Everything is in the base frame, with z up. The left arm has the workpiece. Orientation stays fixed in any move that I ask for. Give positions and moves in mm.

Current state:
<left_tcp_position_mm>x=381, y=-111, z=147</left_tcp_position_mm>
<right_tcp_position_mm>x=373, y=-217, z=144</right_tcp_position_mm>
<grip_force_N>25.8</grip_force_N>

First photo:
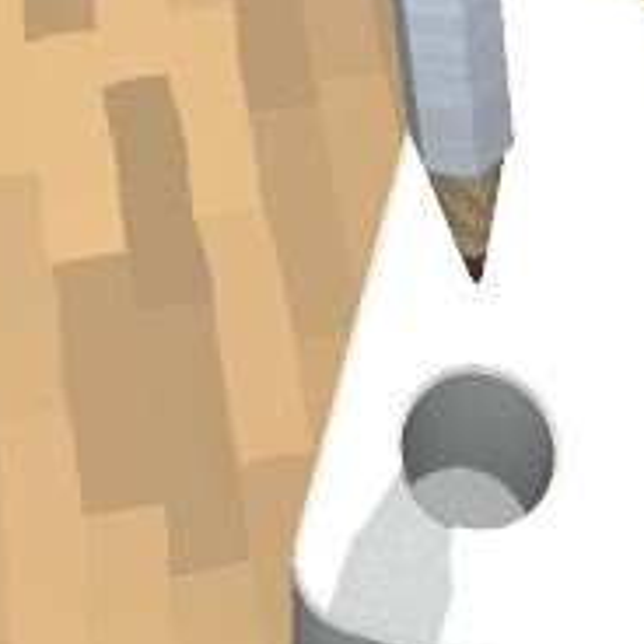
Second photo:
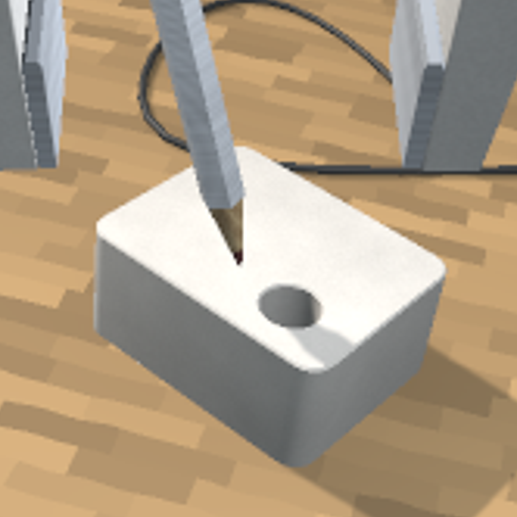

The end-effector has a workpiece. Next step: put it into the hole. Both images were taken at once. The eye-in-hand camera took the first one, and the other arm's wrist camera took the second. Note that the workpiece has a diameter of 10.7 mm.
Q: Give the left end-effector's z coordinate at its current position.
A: 147
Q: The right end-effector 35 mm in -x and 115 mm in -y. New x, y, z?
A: x=338, y=-332, z=144
